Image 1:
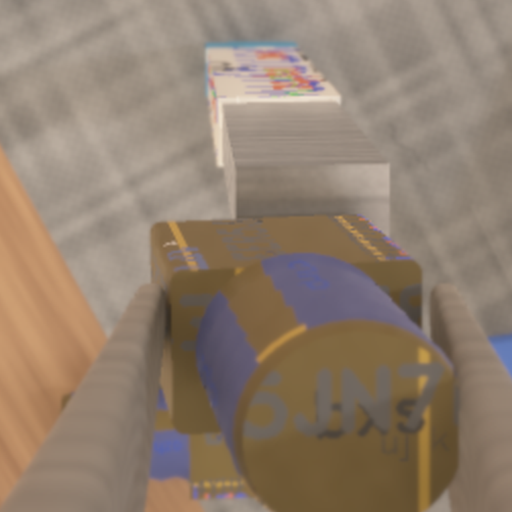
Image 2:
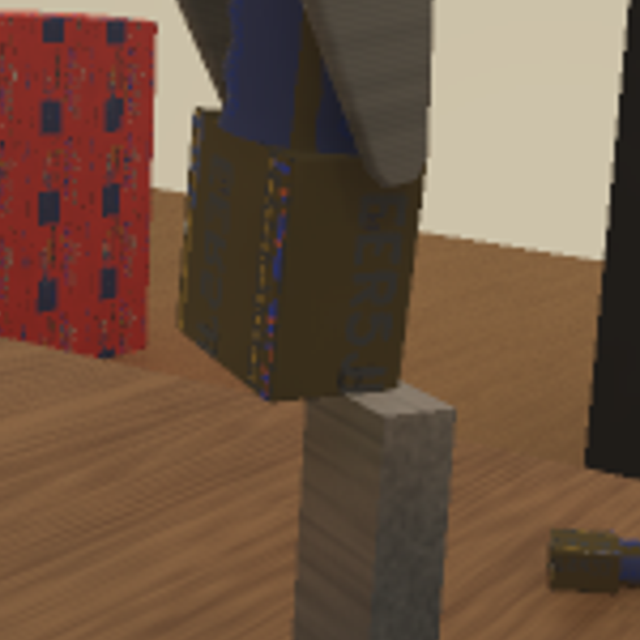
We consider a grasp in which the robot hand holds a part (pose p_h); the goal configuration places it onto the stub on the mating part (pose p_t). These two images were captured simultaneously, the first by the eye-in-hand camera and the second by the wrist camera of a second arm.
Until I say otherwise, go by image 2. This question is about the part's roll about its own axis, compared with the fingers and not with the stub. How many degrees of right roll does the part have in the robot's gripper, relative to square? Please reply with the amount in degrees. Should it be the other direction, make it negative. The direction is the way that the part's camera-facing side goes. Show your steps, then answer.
Across its leading end, its midline runs from (216, 363) to (348, 353)
Square in the fingers, that would run from (216, 363) to (348, 353)
So it's rolled about 0°
Answer: 0
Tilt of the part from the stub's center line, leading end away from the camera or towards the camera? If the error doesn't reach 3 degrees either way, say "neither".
away
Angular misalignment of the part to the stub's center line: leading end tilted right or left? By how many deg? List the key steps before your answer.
Leading end at (284, 358)
30 mm back along its center line: (316, 49)
If it were straight, that would be at (301, 45)
The difference has a component of 16.1 px right
At about 11.03 px/mm, that's 16.1 / 11.03 = 1.5 mm
Its rear end leans asin(1.5 / 30) = 3° that way, so its leading end points left
Answer: 3 degrees left
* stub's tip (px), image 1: (312, 204)
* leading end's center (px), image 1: (260, 288)
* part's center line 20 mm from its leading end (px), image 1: (294, 340)
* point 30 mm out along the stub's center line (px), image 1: (342, 270)
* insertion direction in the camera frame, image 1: [-0.07, -0.12, 0.99]
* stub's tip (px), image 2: (379, 391)
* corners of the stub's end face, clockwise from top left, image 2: (307, 374), (376, 368), (456, 408), (384, 416)
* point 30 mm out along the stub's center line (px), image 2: (400, 81)
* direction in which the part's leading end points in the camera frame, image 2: [-0.15, 0.95, 0.27]
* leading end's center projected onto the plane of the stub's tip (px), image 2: (283, 383)
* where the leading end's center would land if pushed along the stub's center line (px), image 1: (258, 282)
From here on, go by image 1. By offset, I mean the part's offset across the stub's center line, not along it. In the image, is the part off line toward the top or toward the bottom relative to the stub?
Toward the bottom
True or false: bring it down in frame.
False
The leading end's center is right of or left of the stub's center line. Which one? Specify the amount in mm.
5.3 mm left
